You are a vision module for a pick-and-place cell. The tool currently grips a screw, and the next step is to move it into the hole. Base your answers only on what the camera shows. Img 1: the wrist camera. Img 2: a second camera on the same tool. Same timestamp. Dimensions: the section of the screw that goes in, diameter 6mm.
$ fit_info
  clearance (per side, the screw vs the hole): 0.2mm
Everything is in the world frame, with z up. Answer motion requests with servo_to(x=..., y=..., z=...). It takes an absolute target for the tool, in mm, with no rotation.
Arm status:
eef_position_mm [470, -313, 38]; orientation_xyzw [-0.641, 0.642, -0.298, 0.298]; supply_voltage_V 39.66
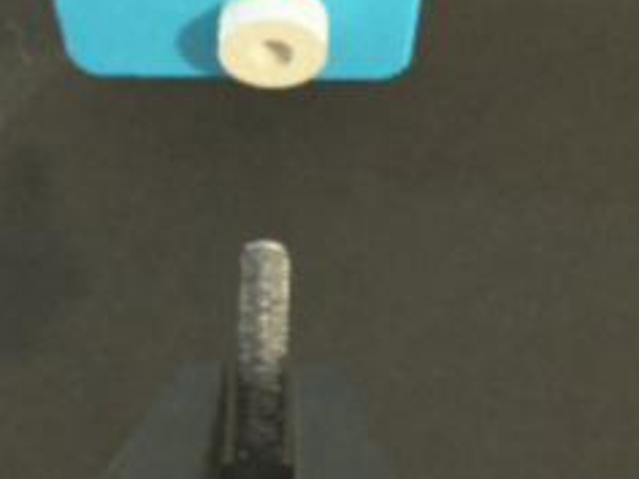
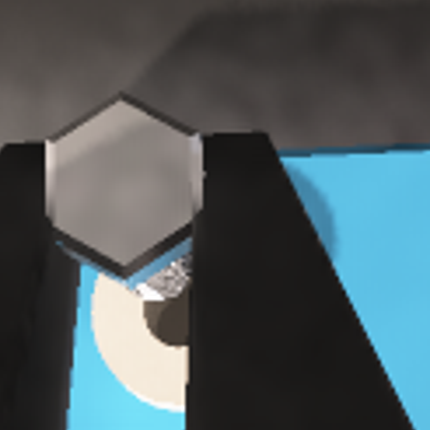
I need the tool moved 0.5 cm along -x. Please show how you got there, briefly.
Now at [470, -313, 38]
Move by [-5, 0, 0]
x: 470 - 5 = 465
y: -313 + 0 = -313
z: 38 + 0 = 38
Answer: servo_to(x=465, y=-313, z=38)
